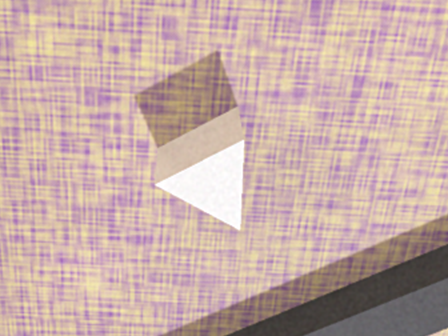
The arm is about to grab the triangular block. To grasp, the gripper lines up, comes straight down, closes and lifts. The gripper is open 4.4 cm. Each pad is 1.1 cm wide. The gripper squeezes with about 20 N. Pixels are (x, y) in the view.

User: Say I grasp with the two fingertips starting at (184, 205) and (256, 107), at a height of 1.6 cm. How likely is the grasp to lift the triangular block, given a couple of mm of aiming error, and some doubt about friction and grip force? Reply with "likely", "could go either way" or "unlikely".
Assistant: likely
